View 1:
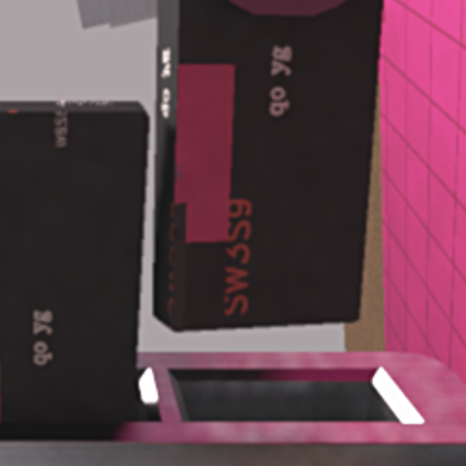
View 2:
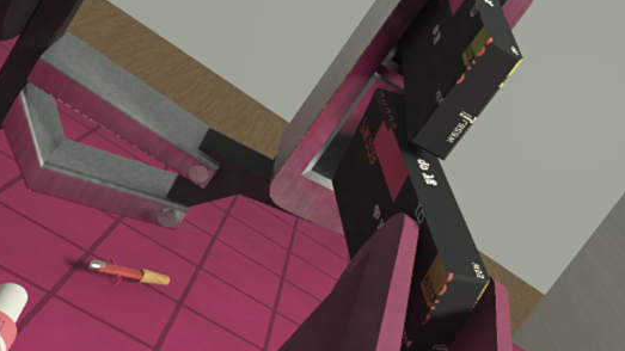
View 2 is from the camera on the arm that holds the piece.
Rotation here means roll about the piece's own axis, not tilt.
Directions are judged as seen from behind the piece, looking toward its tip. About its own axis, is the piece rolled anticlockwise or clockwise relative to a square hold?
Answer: Anticlockwise
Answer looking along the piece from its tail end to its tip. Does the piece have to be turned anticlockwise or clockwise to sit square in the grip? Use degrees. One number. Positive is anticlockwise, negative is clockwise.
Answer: -15.5
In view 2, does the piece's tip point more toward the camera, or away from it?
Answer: Away
